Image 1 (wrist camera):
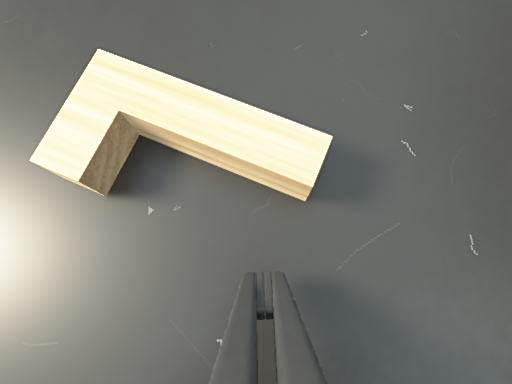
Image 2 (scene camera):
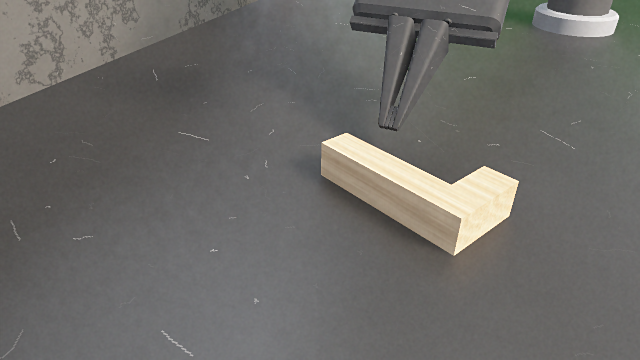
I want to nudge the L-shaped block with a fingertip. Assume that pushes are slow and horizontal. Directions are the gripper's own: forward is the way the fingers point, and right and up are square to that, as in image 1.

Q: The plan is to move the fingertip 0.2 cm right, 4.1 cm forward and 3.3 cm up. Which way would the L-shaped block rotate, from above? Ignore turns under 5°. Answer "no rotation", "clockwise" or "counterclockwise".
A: counterclockwise

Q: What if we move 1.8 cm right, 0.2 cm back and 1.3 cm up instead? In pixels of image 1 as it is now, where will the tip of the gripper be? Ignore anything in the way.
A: [324, 250]

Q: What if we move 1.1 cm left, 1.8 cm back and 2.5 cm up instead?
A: [214, 269]
